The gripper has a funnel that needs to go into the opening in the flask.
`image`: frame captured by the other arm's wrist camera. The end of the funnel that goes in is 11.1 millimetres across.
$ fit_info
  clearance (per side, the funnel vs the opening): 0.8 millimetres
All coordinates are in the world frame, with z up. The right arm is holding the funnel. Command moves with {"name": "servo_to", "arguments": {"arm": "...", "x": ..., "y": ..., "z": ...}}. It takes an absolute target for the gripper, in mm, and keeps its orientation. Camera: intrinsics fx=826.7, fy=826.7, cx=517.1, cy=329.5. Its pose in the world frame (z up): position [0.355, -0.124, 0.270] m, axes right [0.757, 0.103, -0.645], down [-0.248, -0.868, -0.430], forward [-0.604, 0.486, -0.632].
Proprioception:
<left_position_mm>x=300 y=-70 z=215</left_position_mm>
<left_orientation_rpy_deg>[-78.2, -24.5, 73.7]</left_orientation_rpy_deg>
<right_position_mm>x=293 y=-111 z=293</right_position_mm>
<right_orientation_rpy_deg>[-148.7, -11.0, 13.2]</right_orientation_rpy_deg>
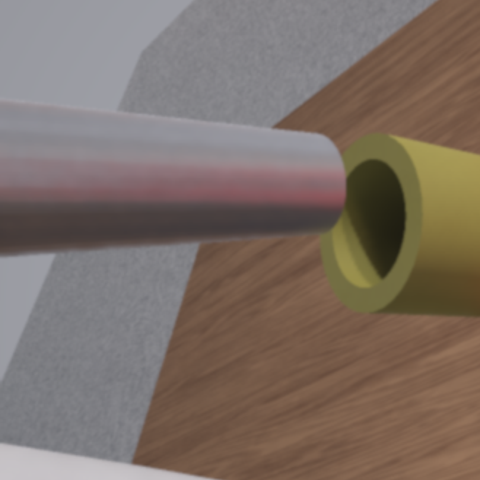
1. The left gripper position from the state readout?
x=300 y=-70 z=215

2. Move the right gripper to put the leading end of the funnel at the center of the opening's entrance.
{"name": "servo_to", "arguments": {"arm": "right", "x": 290, "y": -109, "z": 285}}

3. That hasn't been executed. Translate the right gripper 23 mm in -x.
{"name": "servo_to", "arguments": {"arm": "right", "x": 270, "y": -111, "z": 293}}

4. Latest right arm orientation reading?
[-148.7, -11.0, 13.2]
